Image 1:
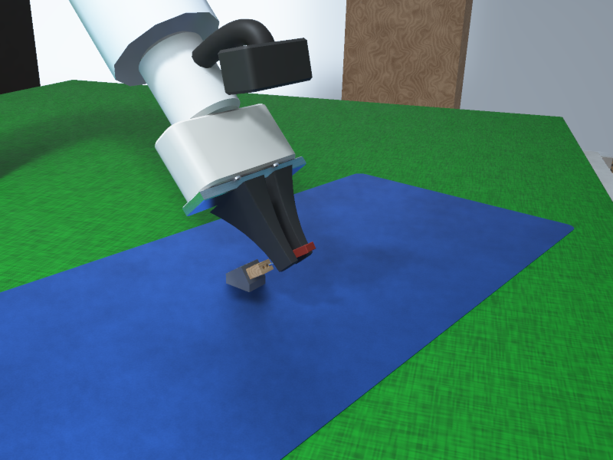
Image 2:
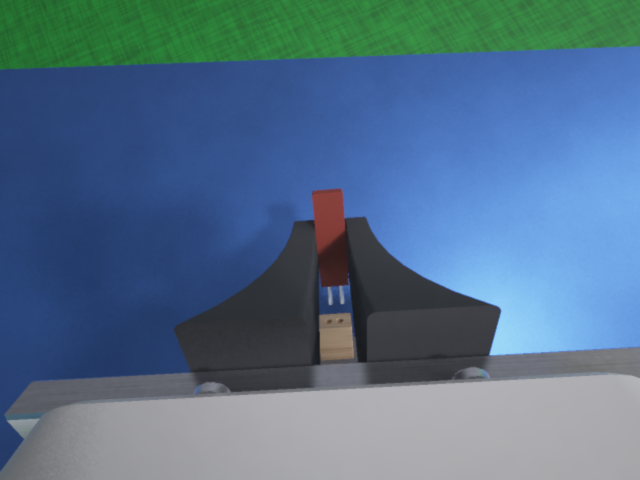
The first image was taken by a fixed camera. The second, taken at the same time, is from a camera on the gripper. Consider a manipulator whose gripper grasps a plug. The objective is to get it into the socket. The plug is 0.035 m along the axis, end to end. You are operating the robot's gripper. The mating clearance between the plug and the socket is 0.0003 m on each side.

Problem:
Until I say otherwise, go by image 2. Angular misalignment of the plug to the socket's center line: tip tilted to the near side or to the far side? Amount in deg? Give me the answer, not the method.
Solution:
0 deg
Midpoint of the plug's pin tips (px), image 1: [271, 264]
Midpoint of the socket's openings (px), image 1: [265, 266]
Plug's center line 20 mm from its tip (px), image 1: [293, 254]
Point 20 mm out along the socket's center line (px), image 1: [287, 257]
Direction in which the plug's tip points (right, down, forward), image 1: [-0.69, 0.32, 0.65]
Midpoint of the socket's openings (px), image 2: [333, 320]
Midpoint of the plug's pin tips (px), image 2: [336, 303]
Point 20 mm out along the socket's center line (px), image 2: [328, 263]
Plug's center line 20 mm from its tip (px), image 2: [331, 242]
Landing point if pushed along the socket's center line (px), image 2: [337, 320]
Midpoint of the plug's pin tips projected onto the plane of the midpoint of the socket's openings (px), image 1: [264, 266]
